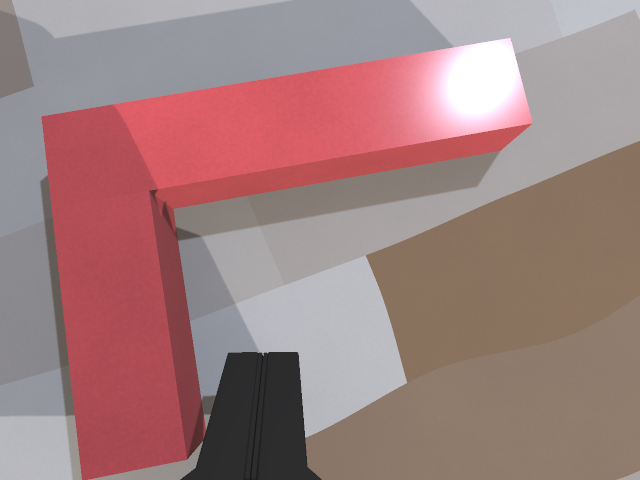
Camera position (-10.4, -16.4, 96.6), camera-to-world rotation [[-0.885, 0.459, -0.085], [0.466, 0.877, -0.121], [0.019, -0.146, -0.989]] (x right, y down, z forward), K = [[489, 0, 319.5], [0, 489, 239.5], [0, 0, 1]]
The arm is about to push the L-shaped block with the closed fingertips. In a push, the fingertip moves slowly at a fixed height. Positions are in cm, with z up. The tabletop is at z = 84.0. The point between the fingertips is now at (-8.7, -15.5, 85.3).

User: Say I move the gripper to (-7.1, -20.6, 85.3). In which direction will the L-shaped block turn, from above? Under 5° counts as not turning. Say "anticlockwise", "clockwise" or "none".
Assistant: clockwise

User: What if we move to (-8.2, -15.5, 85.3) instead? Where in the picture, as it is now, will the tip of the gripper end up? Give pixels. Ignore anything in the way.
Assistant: (242, 398)

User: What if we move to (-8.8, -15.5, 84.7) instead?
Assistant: (268, 381)

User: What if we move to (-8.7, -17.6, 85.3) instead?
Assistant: (223, 300)
